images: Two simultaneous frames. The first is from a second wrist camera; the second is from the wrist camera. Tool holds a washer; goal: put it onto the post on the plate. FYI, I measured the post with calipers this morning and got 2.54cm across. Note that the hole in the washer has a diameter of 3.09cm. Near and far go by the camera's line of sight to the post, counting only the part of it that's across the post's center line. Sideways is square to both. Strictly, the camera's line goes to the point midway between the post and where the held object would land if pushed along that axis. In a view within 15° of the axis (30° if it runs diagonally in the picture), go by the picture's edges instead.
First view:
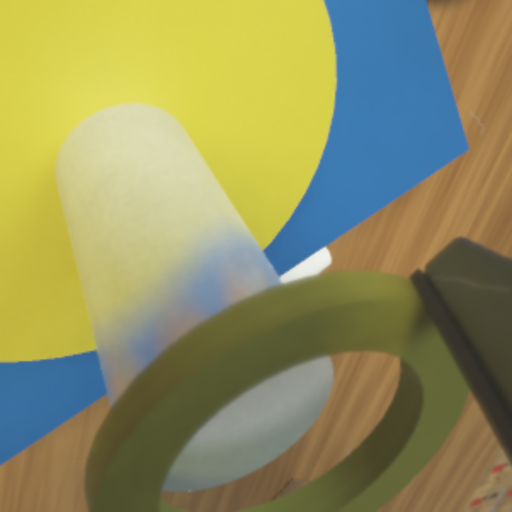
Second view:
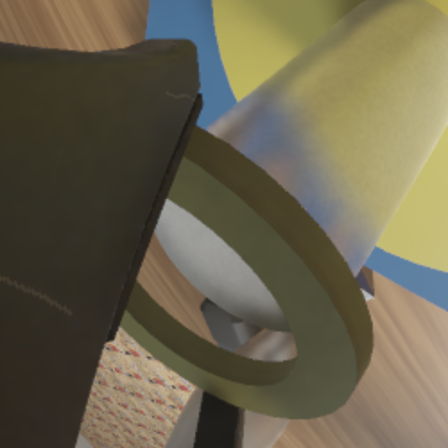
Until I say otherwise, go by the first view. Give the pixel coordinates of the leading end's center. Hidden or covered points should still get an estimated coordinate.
(281, 422)
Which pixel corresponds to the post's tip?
(233, 416)
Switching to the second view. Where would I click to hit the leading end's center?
(197, 270)
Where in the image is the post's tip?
(233, 253)
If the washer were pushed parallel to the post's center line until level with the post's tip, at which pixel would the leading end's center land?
(208, 259)
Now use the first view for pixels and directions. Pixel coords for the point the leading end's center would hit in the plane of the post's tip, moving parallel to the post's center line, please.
(273, 405)
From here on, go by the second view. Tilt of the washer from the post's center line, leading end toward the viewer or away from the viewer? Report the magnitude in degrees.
0 deg
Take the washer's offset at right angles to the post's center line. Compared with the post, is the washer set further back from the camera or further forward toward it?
Further back
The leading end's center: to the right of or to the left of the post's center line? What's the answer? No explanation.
Left
